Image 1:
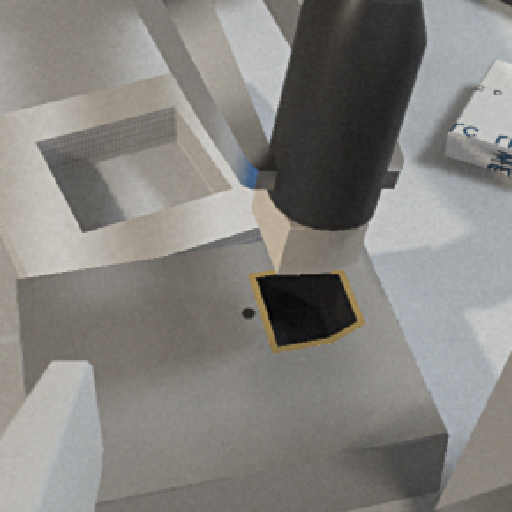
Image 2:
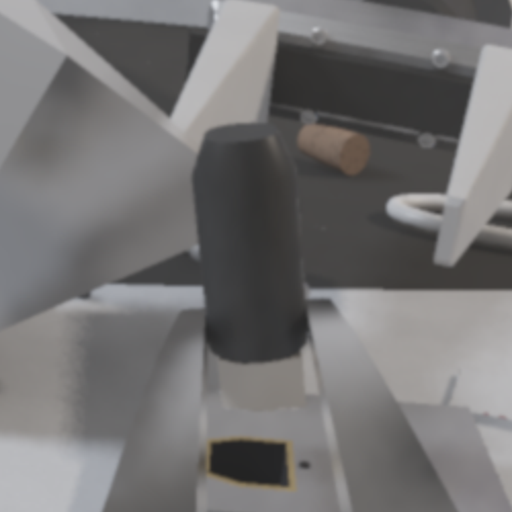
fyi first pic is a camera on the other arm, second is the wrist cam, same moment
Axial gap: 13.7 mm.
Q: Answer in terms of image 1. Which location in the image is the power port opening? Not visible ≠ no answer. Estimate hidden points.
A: (307, 304)

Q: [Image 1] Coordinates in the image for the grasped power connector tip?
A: (305, 240)

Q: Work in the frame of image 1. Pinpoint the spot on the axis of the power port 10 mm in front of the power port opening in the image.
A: (309, 258)

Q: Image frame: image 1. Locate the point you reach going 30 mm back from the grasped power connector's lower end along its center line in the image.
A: (351, 69)

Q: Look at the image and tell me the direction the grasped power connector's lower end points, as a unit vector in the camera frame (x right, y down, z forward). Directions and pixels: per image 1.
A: [-0.21, 0.80, 0.57]

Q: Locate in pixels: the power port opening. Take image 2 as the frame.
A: (248, 461)

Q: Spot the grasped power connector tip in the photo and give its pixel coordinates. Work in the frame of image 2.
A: (262, 390)

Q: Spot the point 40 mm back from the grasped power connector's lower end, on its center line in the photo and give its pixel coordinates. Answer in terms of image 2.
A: (242, 153)

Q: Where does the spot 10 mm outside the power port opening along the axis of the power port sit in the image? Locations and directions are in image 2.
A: (255, 409)

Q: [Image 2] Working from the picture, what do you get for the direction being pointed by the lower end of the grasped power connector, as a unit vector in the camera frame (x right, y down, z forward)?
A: [0.07, 0.96, 0.27]

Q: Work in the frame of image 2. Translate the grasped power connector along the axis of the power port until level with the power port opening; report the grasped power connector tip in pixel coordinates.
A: (253, 461)

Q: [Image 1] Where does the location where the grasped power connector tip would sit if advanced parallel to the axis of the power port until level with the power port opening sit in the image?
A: (302, 304)

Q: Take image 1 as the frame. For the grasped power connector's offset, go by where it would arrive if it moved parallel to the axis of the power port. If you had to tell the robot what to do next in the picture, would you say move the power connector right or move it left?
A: I'd say move it right.

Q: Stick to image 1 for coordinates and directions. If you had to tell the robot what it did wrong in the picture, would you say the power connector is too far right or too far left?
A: I'd say it's too far left.

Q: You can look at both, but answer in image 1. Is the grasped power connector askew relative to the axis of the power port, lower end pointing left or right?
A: Left

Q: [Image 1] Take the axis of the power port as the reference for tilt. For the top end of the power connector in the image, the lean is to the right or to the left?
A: right

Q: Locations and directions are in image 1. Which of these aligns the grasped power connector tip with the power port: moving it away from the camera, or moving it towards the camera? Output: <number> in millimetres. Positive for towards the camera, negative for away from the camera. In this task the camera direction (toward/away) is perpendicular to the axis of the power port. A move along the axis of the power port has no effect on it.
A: -0.1

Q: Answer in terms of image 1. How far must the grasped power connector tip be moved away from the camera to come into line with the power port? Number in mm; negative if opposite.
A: 0.1

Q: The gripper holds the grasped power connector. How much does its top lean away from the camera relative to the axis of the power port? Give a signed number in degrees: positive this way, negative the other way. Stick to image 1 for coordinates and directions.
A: 4
